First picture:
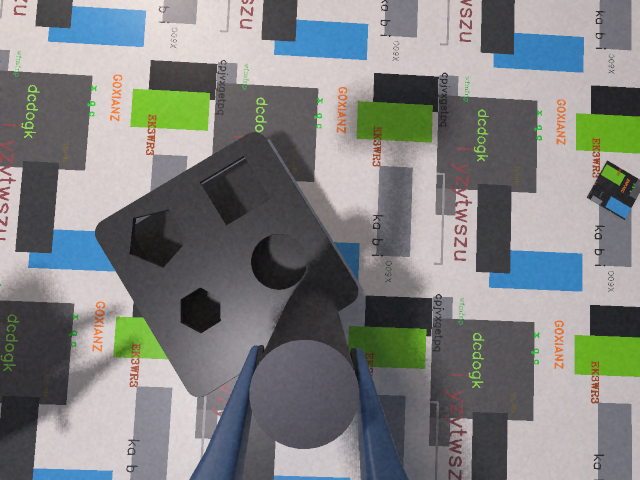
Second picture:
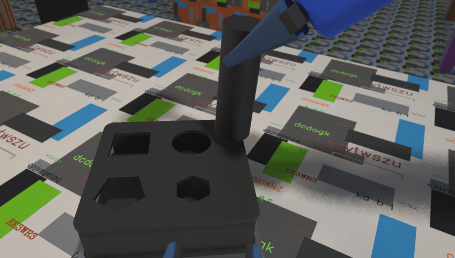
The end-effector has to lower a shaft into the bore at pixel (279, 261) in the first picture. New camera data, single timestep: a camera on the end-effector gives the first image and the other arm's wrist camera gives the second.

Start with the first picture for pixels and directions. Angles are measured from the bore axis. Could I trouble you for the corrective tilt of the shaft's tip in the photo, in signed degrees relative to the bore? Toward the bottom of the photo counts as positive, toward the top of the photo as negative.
+3°

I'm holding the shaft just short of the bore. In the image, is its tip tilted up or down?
Up

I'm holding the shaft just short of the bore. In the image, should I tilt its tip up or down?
Down

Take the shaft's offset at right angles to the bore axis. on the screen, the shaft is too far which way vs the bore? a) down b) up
a

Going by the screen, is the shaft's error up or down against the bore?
The error is down on the screen.

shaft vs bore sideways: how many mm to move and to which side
19.8 mm, left

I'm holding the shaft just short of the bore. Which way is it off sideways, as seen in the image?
Right.

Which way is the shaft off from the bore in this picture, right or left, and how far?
Right, 19.8 mm
